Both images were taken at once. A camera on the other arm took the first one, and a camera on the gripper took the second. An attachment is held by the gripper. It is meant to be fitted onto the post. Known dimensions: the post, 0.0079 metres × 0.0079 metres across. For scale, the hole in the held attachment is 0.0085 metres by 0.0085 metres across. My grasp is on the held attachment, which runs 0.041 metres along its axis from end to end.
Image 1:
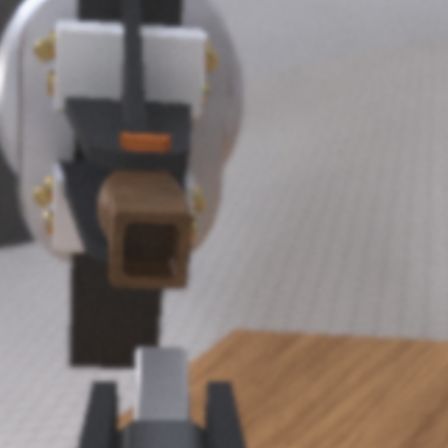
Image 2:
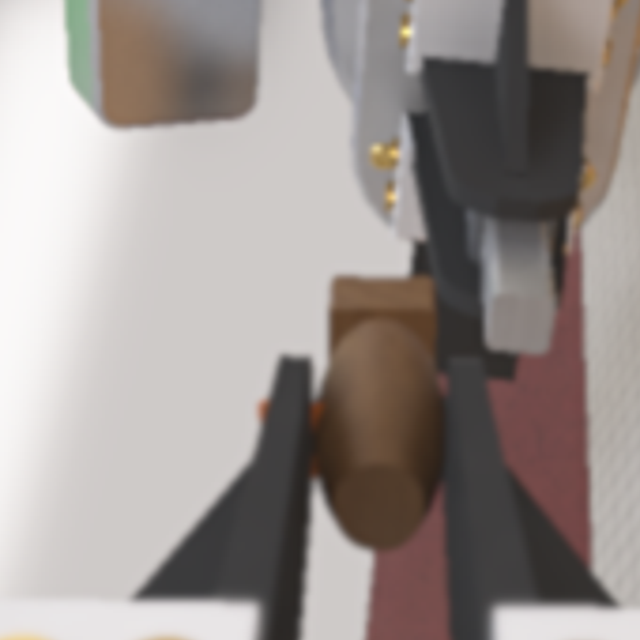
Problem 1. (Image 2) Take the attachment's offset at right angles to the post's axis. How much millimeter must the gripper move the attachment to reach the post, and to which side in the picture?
16.8 mm to the right
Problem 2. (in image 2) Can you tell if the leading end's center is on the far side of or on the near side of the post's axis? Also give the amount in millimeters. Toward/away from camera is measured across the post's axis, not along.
Near side, 3.5 mm
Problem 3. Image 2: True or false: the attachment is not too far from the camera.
True
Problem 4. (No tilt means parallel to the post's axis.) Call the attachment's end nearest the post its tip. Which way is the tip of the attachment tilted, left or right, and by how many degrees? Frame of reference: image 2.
Left, 2.3 degrees
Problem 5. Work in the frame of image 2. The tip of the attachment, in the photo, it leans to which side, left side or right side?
left
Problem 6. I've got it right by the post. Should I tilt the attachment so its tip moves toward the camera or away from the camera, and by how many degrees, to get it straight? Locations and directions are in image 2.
Tip toward the camera, 3.6°
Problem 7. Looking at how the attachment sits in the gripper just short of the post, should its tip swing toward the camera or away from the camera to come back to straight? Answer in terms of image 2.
Its tip should swing 3.6° toward the camera.
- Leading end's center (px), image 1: [151, 250]
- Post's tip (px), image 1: [161, 370]
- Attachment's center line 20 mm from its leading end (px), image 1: [144, 217]
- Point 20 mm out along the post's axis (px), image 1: [161, 321]
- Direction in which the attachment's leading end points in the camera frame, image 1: [0.07, 0.46, -0.89]
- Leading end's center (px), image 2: [381, 322]
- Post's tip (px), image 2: [520, 324]
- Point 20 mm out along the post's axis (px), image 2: [528, 408]
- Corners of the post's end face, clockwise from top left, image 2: [493, 292], [557, 298], [547, 354], [485, 348]
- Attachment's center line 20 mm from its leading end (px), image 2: [380, 401]
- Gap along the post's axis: 6.1 mm
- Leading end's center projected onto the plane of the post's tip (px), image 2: [384, 299]
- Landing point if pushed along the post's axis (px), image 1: [150, 264]
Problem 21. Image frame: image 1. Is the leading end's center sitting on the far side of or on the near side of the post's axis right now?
Near side
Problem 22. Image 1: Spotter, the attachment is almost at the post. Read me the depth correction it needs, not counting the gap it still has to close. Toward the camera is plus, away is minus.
-17.1 mm
